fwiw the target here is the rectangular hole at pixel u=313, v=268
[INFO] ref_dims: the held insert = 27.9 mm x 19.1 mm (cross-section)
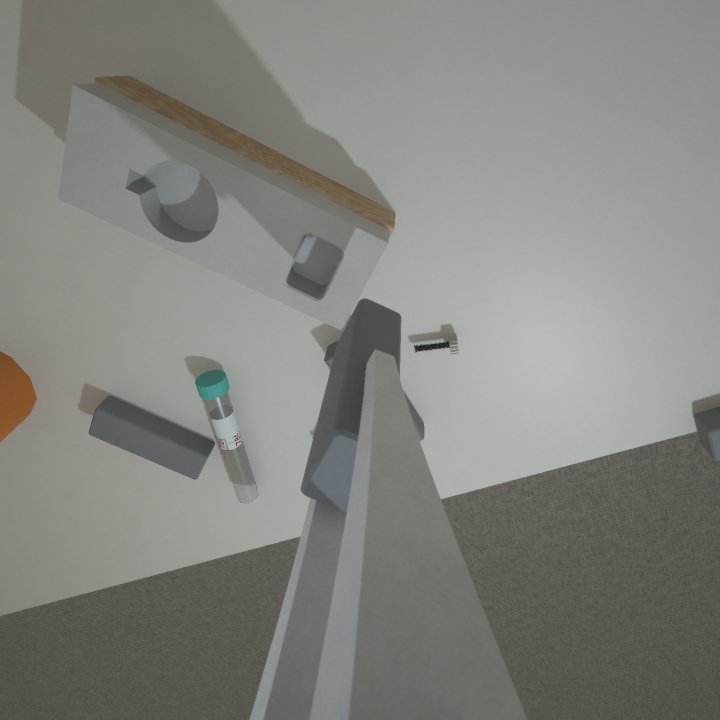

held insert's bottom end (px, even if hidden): [368, 331]
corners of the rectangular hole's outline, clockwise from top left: [305, 232], [344, 251], [320, 301], [283, 283]
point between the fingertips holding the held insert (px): [356, 399]
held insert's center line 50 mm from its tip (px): [357, 404]
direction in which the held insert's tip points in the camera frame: [0.10, -0.52, 0.85]
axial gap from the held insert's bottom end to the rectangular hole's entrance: 35 mm
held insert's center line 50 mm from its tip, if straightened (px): [357, 404]
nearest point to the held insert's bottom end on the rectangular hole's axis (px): [299, 299]
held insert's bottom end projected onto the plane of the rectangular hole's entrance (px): [373, 297]

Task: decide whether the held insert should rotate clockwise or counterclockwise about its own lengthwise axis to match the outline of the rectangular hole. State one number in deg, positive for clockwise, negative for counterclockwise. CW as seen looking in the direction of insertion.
1

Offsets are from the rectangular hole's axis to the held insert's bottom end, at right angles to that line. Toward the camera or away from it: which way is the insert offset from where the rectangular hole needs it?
Away

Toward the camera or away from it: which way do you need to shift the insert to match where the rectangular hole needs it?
Toward

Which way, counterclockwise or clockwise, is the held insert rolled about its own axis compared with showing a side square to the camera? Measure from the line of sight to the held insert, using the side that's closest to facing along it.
clockwise
